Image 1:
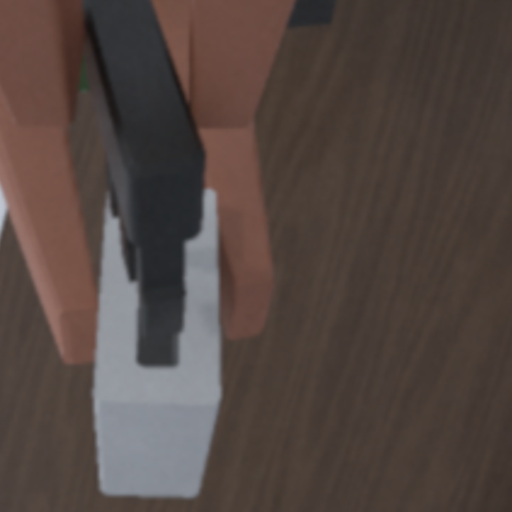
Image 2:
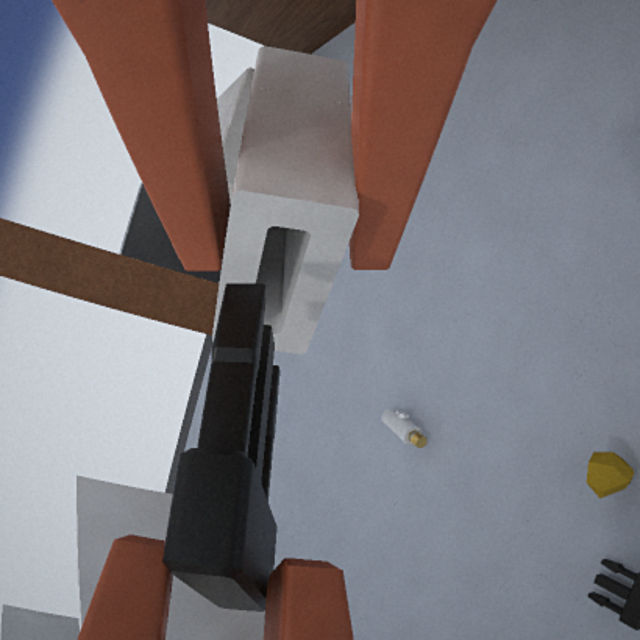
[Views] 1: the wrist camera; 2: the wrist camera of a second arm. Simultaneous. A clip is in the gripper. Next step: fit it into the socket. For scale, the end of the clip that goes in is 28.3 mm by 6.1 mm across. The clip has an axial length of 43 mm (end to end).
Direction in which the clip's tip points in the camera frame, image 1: [-0.01, 0.67, 0.74]

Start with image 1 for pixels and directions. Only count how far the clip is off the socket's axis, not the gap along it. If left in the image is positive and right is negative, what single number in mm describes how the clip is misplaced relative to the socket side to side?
+2.5 mm

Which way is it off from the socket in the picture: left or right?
Left
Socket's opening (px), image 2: (274, 286)
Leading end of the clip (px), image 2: (255, 332)
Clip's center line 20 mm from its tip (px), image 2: (241, 444)

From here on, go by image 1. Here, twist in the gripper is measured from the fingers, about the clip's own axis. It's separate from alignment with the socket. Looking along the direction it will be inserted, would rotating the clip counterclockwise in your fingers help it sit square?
No
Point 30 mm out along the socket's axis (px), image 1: (167, 171)

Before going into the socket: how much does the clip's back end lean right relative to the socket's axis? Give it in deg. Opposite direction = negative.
-2.6

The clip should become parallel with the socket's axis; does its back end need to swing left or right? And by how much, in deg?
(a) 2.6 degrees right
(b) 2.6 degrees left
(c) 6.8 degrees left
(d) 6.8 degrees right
a
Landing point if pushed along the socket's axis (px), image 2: (258, 290)
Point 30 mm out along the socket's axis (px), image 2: (266, 449)
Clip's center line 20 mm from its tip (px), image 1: (141, 184)
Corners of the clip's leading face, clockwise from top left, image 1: (108, 205), (145, 198), (184, 332), (143, 340)

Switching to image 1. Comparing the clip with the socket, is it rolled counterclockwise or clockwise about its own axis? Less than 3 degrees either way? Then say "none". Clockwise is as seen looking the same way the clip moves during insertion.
Counterclockwise

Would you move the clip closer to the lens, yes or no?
No

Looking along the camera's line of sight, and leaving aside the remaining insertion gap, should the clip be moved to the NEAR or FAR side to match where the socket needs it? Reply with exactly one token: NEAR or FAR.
FAR
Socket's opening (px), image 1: (159, 287)
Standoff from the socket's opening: 9.0 mm
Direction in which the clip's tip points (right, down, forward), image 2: [0.04, -0.75, 0.66]
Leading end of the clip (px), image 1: (144, 265)
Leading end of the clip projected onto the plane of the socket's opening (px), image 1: (143, 295)

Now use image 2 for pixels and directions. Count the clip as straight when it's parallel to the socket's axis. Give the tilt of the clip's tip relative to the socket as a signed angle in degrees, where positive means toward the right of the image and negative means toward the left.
+2.6°

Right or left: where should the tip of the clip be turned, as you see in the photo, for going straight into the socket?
left

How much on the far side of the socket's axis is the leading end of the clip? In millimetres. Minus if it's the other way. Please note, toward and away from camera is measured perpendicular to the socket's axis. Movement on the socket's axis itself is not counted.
+1.4

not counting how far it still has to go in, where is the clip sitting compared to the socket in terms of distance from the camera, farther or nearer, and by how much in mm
farther, 1.4 mm
